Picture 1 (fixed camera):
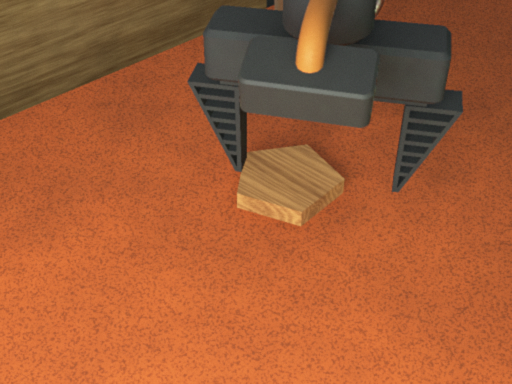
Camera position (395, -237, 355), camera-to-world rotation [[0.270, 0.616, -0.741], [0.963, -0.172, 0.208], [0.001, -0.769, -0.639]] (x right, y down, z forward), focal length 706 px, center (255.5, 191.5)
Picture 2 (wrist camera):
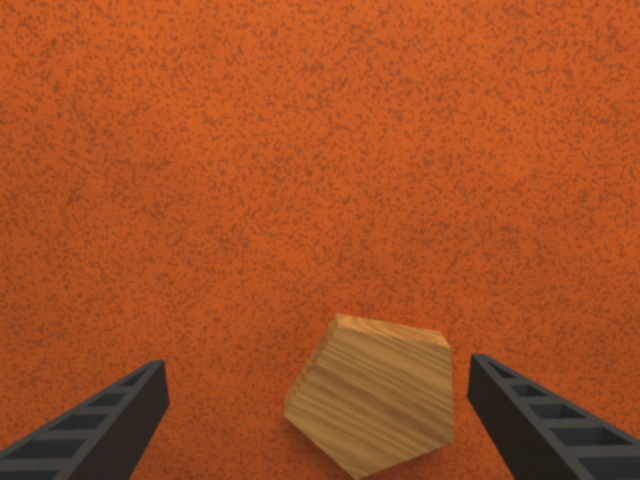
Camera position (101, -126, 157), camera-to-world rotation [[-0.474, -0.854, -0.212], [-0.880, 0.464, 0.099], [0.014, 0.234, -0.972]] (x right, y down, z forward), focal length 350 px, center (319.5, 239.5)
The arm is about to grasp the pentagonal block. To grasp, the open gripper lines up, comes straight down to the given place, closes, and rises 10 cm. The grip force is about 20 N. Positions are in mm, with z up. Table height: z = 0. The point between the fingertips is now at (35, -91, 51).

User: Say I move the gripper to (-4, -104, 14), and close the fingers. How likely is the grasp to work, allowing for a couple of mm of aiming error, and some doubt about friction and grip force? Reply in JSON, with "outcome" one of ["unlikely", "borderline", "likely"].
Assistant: {"outcome": "borderline"}

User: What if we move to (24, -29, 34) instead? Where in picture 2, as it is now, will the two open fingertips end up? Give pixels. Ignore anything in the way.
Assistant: (72, 439) and (323, 433)

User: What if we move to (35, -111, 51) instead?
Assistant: (217, 357) and (523, 350)

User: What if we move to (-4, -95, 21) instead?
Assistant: (251, 404) and (482, 399)

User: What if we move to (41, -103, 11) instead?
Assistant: (217, 304) and (448, 300)
